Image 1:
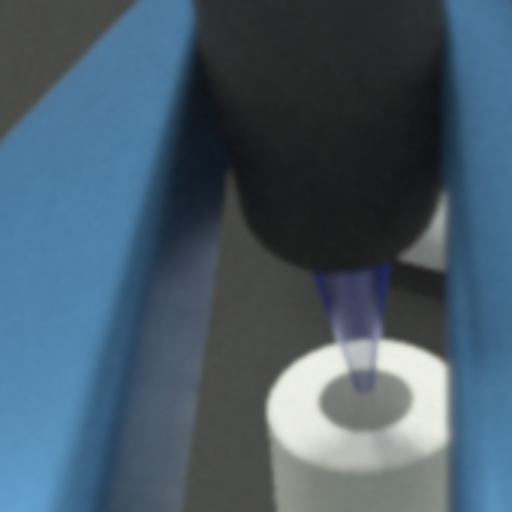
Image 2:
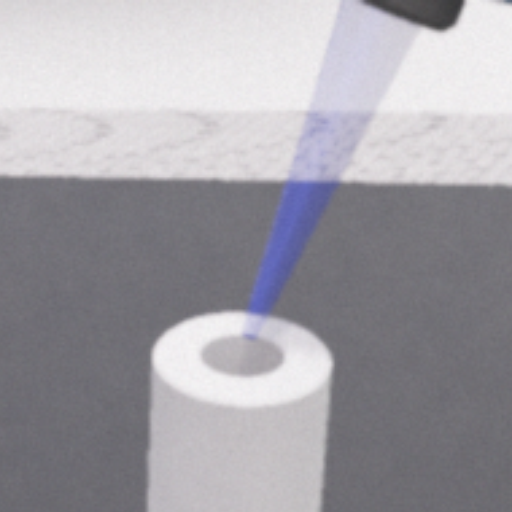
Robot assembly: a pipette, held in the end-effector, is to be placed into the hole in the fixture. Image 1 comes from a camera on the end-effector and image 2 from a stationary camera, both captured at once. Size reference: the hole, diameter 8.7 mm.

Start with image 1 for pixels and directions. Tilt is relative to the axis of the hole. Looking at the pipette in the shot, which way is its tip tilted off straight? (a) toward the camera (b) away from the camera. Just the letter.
b

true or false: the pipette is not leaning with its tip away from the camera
false

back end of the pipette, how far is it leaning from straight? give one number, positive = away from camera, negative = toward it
-26°

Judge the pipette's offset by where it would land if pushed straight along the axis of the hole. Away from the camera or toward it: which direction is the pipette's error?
Toward the camera.

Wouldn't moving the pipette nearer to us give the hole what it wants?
No
